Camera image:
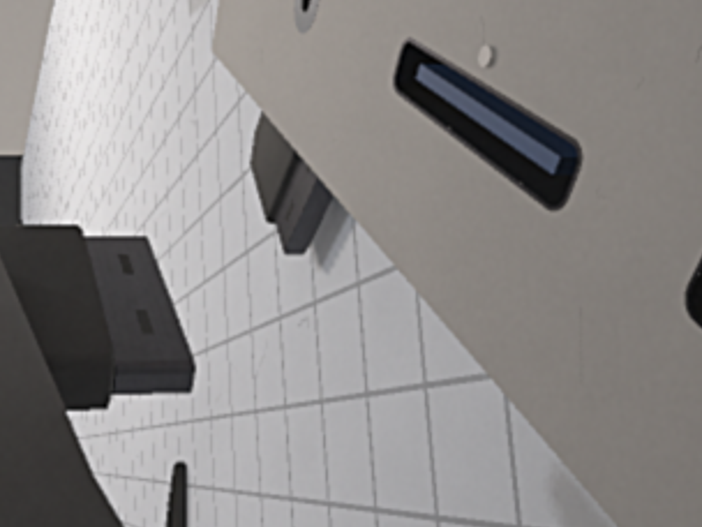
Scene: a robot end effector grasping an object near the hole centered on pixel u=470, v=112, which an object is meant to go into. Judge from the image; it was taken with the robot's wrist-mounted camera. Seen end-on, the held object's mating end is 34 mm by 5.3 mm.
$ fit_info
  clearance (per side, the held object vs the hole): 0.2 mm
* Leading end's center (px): x=167, y=306
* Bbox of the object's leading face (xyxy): [143, 231, 197, 398]
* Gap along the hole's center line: 22 mm
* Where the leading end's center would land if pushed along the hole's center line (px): x=322, y=306
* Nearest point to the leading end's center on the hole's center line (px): x=252, y=110
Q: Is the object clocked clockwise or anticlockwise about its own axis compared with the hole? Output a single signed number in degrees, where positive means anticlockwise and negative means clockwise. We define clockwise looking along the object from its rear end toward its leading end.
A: -2
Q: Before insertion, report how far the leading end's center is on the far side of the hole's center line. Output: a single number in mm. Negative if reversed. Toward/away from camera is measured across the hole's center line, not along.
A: 35
